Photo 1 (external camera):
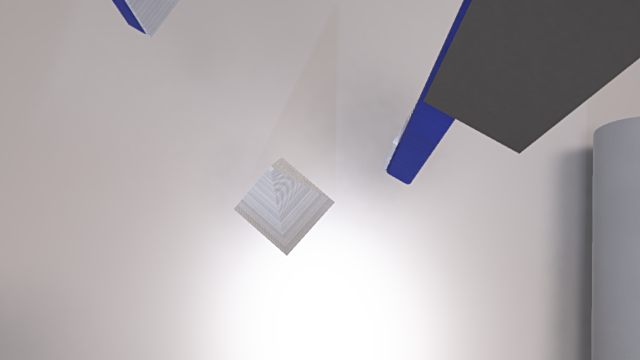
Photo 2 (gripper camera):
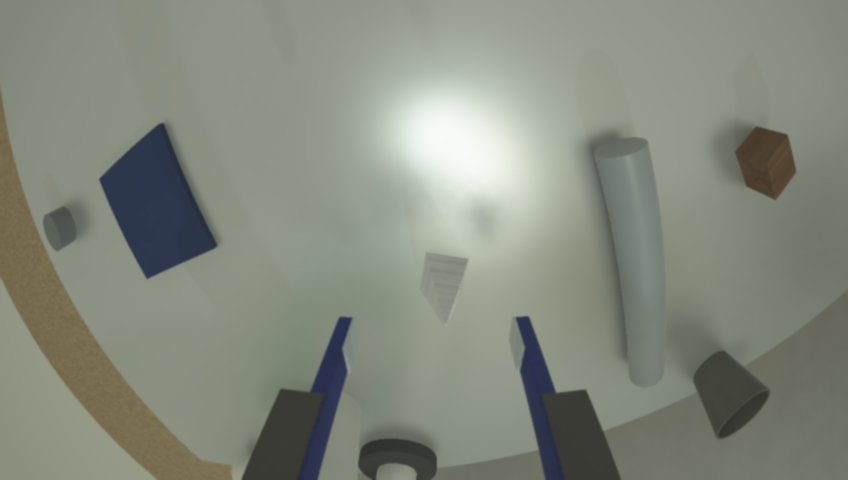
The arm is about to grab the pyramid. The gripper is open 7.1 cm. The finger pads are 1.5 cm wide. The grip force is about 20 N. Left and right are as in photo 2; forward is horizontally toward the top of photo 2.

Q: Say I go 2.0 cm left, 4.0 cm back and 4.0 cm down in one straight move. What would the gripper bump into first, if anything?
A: Nothing
